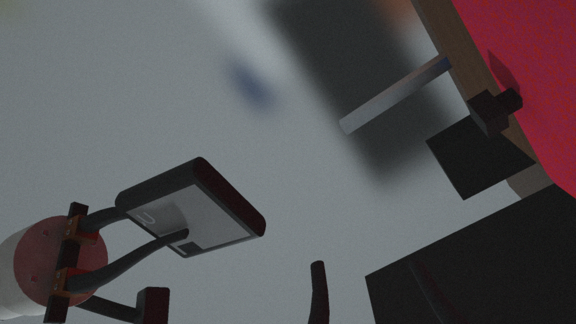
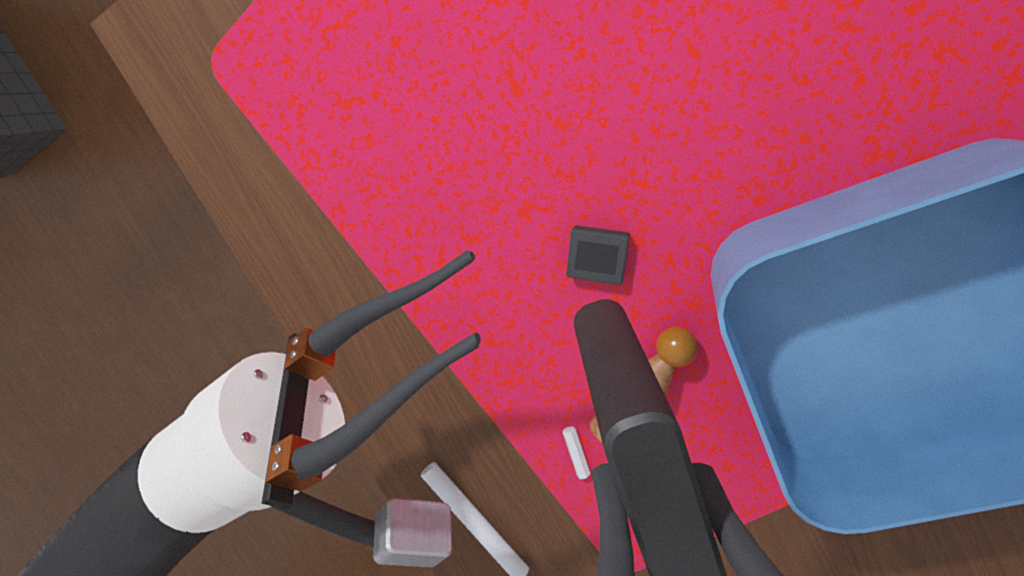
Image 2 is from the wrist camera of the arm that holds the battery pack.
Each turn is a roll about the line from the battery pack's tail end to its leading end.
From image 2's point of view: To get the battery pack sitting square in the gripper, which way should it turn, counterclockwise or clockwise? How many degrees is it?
Clockwise, 19°
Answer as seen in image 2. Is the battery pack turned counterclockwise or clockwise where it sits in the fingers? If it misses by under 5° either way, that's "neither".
Counterclockwise
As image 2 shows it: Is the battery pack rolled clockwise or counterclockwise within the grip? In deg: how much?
Counterclockwise, 19°
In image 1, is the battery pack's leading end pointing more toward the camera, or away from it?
Toward
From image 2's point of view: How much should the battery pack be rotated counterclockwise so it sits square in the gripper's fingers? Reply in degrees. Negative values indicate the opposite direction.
-19
